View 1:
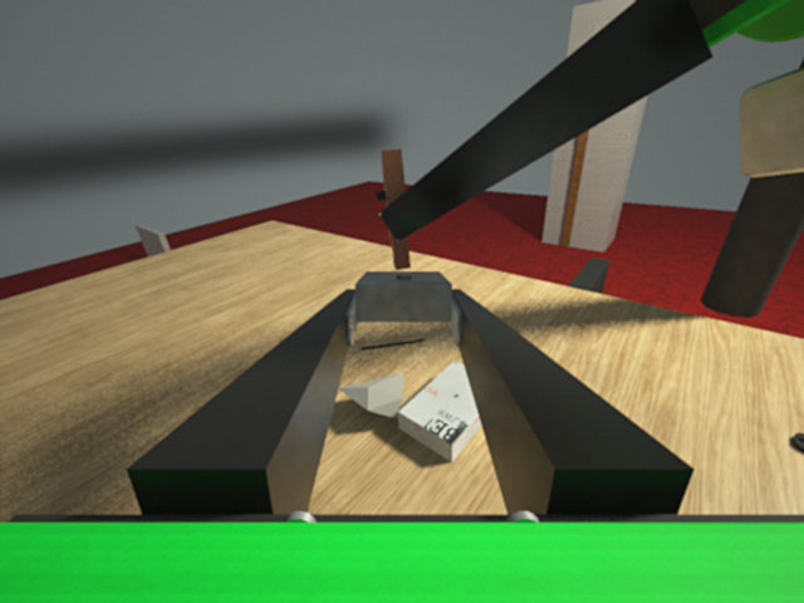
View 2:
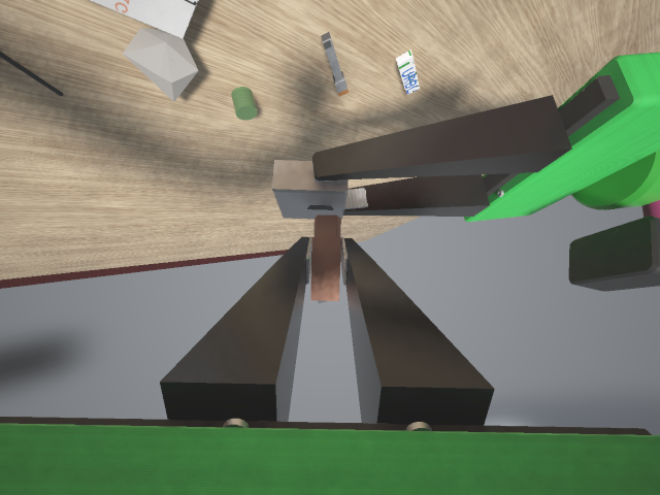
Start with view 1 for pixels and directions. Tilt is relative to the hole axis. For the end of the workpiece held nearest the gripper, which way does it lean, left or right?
left
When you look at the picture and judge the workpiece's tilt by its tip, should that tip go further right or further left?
The tip should go further left.
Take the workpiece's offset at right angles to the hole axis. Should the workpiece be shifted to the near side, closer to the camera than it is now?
No
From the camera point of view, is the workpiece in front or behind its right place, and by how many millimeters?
In front, 4 mm
